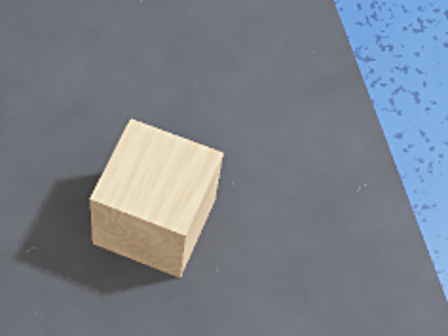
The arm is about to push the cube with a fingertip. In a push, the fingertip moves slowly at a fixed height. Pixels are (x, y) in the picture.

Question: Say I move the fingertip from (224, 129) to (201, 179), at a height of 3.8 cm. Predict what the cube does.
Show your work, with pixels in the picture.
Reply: In the picture, it goes mostly down.
The center of mass is at (155, 199). Projected to the push's height, it's at (156, 190).
The push's line passes right of the center of mass.
Pushing down, right of the center of mass, turns it clockwise.
Answer: It slides, and turns clockwise by about 20° (seen from above).
